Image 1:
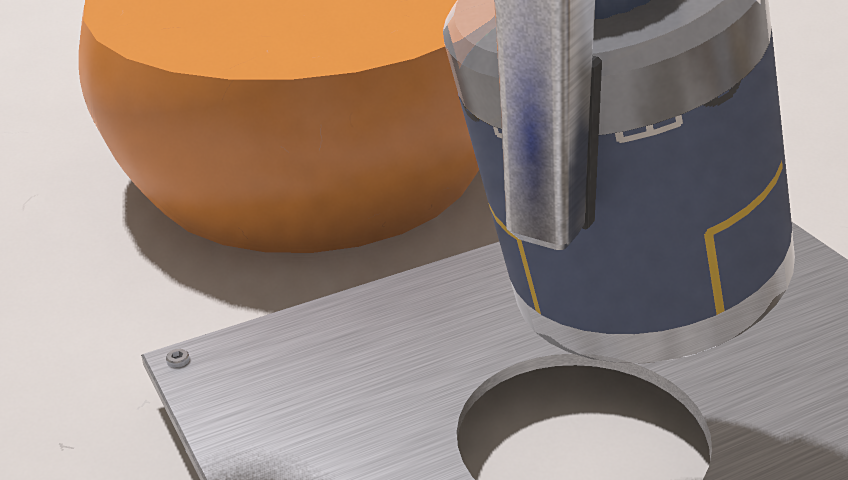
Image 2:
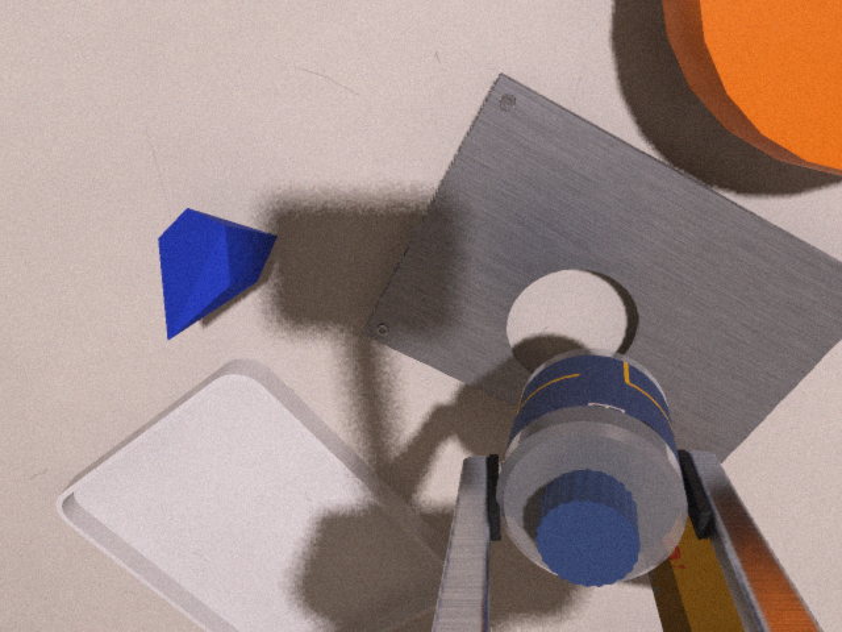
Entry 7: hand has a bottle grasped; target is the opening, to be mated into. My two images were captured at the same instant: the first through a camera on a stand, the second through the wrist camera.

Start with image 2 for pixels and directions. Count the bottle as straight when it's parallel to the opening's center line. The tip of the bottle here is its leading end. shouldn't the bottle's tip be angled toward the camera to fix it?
yes

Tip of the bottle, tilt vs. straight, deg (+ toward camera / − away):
-11.6°

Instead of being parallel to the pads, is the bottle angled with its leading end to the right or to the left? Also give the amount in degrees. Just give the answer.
8.6 degrees right

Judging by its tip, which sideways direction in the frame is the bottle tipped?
Right

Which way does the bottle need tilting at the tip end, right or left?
Left

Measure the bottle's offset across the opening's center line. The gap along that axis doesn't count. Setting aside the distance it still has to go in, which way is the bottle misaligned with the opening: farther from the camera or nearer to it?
Farther

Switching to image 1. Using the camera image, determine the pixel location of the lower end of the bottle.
[652, 277]

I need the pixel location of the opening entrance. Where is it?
[582, 433]

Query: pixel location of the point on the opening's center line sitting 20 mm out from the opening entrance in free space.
[588, 339]

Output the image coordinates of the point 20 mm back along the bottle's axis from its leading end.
[631, 168]

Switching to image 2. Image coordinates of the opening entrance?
[572, 329]

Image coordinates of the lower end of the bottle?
[591, 413]

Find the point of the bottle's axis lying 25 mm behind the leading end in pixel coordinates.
[590, 456]

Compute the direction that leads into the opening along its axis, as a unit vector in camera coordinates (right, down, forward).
[0.08, -0.47, 0.88]

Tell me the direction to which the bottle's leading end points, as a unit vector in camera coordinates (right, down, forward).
[0.24, -0.31, 0.92]

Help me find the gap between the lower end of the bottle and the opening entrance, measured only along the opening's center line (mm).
34

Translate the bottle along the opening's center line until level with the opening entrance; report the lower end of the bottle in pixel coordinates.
[578, 352]

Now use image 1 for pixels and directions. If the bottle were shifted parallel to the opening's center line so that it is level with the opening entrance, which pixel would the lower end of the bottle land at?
[637, 444]
